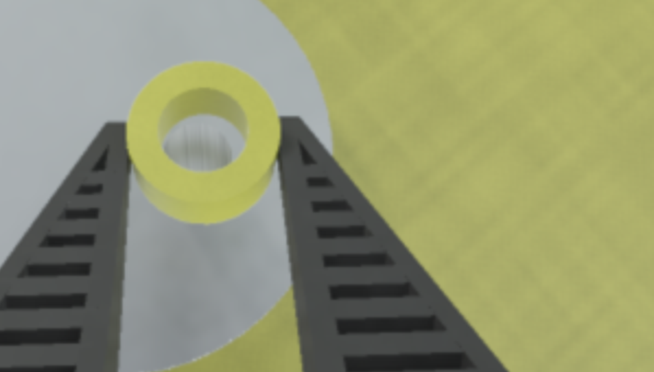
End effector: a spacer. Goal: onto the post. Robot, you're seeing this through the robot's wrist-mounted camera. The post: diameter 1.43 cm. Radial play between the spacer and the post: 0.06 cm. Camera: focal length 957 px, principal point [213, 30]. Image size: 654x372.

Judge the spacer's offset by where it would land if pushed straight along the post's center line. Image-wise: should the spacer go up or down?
Up
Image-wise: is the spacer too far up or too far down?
Too far down
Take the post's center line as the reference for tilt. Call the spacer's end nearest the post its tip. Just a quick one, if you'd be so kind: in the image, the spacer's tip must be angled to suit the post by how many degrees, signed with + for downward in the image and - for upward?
-11°
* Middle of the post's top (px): [197, 157]
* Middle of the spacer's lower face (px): [203, 154]
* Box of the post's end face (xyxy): [162, 123, 232, 192]
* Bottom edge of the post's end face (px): [197, 192]
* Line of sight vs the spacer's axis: 22°
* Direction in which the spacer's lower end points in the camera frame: [0.00, 0.49, 0.87]
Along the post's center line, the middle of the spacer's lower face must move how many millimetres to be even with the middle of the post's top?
Unclear from nearly end-on: about 21 to 42 mm. A look from the side would settle it.
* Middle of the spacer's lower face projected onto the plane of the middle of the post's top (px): [198, 176]
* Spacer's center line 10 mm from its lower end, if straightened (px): [206, 143]
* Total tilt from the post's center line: 11°
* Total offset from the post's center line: 4.0 mm
